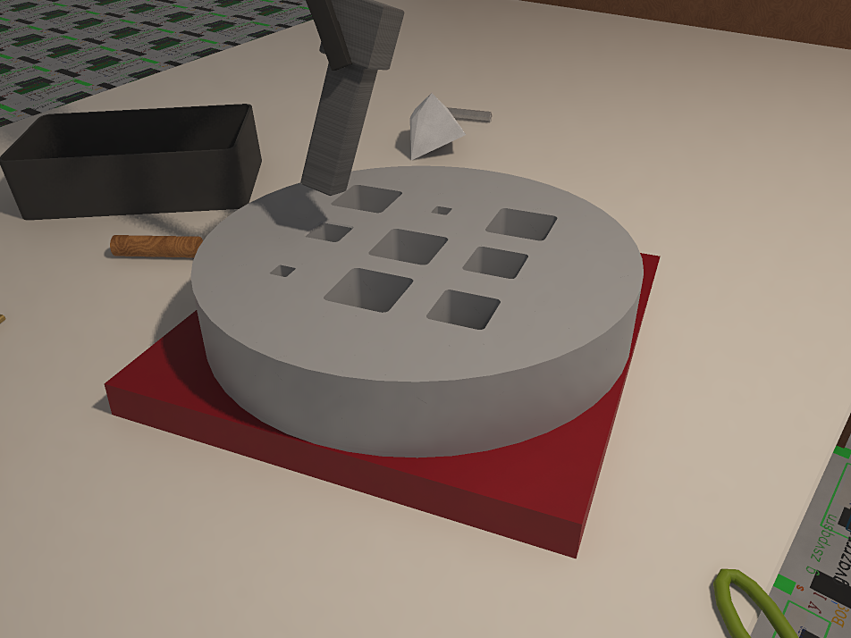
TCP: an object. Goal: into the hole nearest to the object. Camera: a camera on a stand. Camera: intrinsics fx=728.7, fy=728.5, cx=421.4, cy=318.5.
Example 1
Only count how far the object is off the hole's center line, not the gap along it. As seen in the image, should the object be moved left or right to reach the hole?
Right

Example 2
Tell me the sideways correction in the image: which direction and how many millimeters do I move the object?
Right, 1 mm

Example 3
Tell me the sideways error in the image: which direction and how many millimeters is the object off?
Left, 1 mm

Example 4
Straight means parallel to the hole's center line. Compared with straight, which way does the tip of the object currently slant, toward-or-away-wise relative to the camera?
Toward the camera

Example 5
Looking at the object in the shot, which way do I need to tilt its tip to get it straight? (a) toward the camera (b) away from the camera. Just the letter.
b

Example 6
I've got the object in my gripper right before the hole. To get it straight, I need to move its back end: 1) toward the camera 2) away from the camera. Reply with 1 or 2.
1

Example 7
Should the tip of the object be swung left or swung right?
It should be swung right.

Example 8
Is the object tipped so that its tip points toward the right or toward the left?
Its tip points toward the left.

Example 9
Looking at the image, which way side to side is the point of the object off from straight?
Left
